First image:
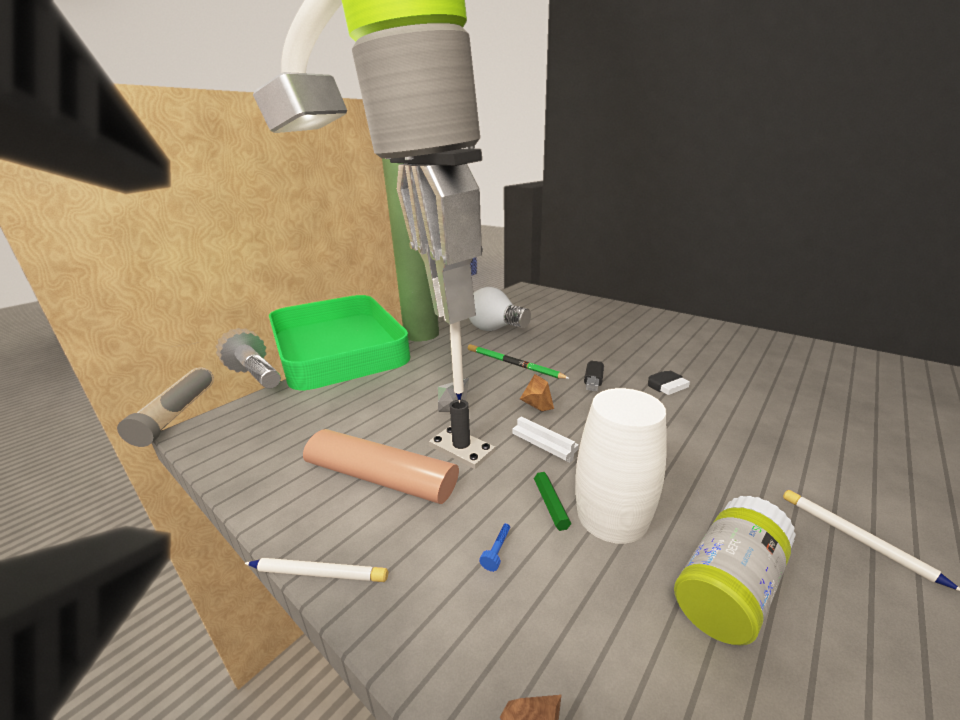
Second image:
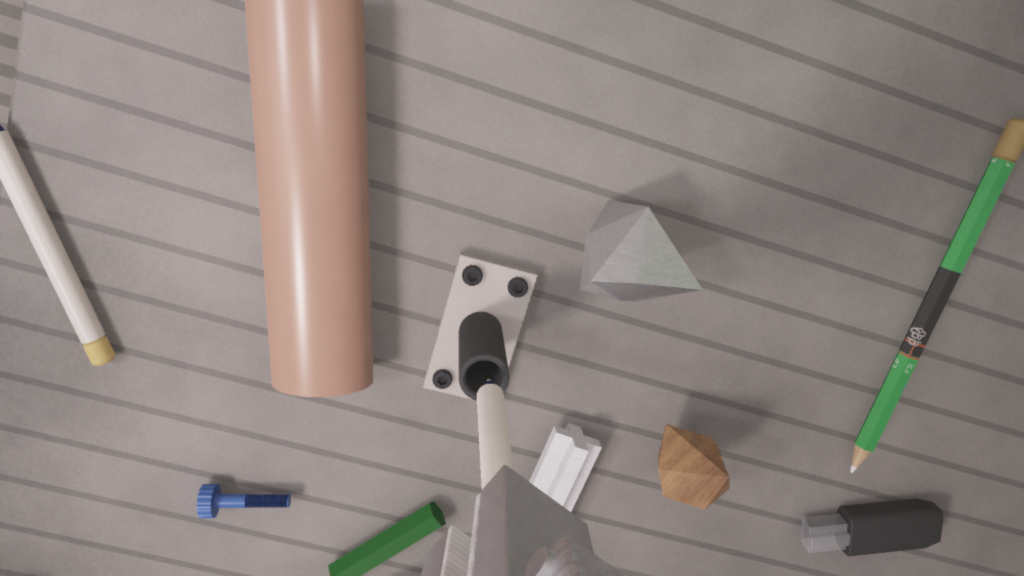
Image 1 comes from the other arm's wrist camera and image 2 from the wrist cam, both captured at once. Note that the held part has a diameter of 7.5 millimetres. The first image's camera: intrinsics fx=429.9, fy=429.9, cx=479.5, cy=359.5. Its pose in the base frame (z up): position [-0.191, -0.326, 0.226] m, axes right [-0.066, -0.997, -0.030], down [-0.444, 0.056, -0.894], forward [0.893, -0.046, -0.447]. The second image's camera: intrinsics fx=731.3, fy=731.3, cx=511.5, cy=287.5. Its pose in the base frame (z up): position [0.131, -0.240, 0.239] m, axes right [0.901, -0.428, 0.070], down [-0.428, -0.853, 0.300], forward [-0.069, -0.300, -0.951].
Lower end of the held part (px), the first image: (459, 402)
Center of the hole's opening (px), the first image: (459, 404)
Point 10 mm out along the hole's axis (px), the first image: (458, 393)
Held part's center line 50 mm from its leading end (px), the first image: (456, 344)
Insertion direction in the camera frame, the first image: [0.03, 0.89, 0.45]
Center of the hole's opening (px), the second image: (484, 378)
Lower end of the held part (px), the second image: (488, 380)
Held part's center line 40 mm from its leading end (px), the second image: (495, 450)
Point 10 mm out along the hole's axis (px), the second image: (485, 393)
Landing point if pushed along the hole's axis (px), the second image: (488, 378)
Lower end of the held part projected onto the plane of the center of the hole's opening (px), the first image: (459, 403)
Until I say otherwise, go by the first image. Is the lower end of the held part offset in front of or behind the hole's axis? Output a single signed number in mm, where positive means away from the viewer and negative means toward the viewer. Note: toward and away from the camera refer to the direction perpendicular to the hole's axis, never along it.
1.2
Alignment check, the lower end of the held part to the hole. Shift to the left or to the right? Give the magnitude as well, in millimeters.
Left, 0.5 mm
